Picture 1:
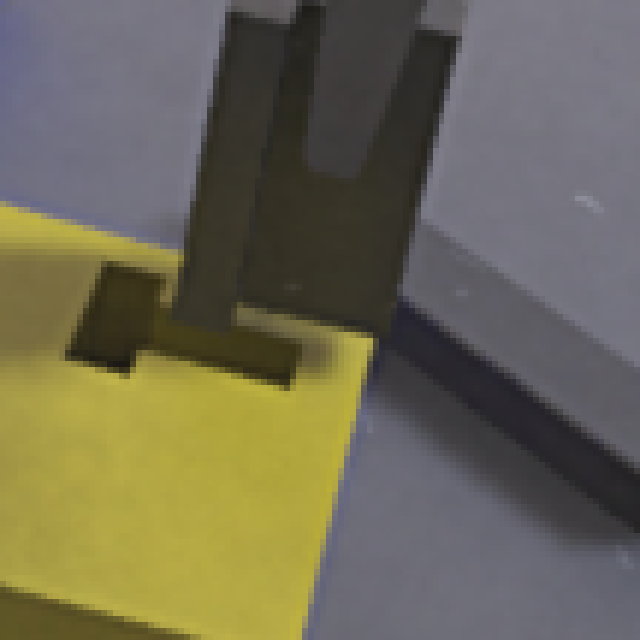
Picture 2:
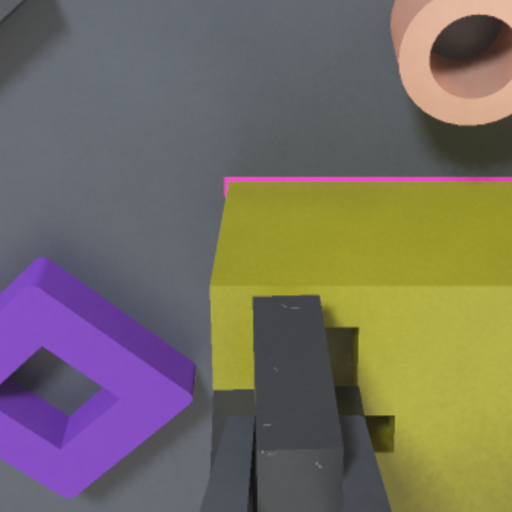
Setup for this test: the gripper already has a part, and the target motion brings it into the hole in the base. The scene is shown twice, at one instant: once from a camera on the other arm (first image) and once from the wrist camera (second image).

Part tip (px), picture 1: [290, 292]
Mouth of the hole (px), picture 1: [191, 337]
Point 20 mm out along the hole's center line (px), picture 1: [230, 175]
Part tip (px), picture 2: [286, 360]
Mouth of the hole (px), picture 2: [323, 391]
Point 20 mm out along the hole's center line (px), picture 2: [326, 467]
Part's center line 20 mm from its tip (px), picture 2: [292, 440]
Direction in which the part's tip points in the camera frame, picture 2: [-0.05, -0.37, 0.93]
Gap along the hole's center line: 5.3 mm
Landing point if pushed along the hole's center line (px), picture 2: [286, 343]
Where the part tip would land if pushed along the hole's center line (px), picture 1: [279, 333]
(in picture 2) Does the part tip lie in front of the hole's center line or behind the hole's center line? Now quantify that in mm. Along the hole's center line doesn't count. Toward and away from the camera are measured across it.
9.2 mm in front
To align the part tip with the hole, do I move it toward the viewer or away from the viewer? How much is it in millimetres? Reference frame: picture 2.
9.2 mm away
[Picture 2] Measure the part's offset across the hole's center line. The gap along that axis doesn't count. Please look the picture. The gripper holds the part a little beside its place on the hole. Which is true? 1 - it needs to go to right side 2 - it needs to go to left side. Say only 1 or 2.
1
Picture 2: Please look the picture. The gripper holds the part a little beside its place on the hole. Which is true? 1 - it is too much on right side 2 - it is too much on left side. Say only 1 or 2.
2
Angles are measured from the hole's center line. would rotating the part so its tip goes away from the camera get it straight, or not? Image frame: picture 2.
yes
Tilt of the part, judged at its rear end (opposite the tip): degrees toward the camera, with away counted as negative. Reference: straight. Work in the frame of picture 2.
-2°
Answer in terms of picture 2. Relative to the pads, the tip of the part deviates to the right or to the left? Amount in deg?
3° left
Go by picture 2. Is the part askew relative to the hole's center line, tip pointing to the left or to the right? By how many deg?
3° left
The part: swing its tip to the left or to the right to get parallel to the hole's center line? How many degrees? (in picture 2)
3° right
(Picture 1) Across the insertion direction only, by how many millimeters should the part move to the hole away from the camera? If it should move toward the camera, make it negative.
-5.8 mm
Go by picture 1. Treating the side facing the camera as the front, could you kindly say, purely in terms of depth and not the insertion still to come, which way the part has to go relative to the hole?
Toward the front
